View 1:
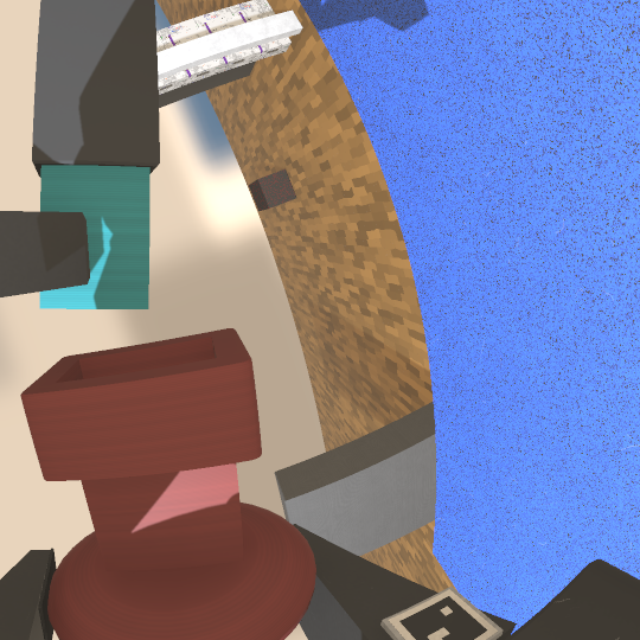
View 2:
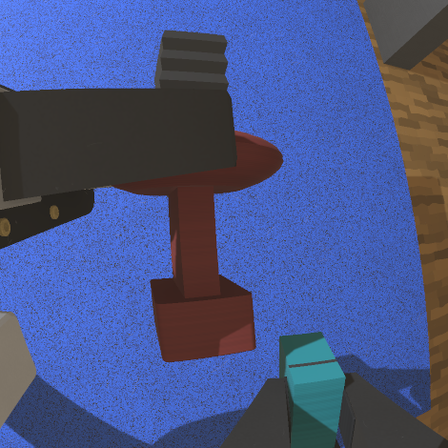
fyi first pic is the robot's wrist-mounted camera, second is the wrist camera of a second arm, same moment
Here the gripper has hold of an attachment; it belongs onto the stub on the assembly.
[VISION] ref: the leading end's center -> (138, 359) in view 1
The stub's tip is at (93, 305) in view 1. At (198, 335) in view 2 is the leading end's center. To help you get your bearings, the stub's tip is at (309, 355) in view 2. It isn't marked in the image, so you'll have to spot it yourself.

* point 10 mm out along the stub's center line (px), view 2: (311, 327)
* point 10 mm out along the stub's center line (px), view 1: (92, 345)

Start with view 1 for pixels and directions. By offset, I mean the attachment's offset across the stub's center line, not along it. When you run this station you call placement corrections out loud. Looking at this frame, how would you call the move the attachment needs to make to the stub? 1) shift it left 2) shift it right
1

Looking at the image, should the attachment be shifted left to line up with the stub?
Yes

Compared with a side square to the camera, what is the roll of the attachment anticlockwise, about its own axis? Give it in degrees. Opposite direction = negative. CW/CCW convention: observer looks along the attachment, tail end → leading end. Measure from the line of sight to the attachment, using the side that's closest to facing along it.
10
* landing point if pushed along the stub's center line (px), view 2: (200, 349)

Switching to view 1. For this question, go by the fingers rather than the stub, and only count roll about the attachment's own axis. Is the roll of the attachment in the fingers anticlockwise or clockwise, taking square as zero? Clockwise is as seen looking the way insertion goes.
anticlockwise

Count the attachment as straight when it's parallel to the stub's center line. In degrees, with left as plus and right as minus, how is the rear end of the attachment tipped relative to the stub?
-13°

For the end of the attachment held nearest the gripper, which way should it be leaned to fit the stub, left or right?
left
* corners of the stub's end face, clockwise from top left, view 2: (279, 336), (321, 331), (345, 376), (294, 384)
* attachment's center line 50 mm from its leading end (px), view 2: (186, 168)

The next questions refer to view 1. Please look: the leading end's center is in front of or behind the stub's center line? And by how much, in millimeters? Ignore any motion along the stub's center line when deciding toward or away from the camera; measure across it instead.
in front, 31 mm

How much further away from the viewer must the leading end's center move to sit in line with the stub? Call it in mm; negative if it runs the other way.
31
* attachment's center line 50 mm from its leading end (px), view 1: (179, 575)

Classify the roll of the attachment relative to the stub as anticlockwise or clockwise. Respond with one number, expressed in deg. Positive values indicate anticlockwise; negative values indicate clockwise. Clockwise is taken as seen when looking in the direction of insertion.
16
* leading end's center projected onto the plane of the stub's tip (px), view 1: (139, 328)
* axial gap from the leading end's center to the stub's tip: 5 mm

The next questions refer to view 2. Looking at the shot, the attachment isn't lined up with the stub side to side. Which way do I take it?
Right
